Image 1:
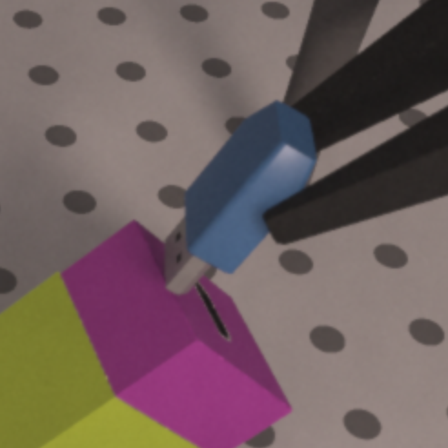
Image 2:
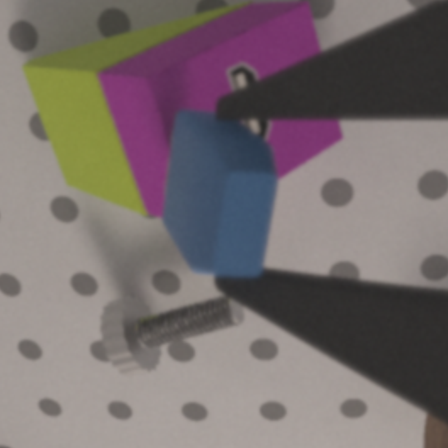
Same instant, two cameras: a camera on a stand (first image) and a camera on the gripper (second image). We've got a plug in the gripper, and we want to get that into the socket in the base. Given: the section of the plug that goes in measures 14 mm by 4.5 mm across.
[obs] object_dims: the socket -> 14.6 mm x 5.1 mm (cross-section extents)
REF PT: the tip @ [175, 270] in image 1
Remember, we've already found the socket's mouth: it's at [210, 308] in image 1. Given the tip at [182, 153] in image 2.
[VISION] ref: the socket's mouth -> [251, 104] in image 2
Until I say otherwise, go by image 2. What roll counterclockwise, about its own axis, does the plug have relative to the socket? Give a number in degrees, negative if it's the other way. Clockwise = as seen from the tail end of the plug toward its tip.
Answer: -25.7
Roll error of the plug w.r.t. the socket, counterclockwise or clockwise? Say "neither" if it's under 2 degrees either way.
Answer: clockwise
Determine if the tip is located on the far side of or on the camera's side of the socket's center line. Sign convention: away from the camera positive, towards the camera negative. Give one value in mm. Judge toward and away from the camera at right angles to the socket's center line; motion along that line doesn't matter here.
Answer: -13.9
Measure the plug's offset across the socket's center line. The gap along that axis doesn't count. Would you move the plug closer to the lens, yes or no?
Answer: No
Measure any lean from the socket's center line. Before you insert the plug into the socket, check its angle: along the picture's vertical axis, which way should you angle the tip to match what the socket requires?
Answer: Down
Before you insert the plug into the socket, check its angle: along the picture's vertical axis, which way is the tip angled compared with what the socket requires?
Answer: Up
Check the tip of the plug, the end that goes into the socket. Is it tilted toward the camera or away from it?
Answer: Away from it
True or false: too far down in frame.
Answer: True
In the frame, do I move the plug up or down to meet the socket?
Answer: up
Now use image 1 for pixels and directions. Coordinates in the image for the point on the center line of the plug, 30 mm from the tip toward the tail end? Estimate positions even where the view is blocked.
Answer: [285, 141]
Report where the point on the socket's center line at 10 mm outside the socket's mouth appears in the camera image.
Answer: [257, 276]
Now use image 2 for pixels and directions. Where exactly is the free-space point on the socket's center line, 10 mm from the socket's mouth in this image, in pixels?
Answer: [289, 109]
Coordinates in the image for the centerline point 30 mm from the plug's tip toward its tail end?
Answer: [239, 218]
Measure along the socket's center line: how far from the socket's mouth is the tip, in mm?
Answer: 1.8 mm
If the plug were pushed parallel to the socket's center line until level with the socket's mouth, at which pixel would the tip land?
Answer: [176, 152]
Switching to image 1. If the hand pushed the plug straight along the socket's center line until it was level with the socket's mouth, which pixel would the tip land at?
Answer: [166, 276]
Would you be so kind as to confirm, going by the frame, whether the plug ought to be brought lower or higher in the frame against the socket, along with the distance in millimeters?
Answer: Lower, 9.1 mm
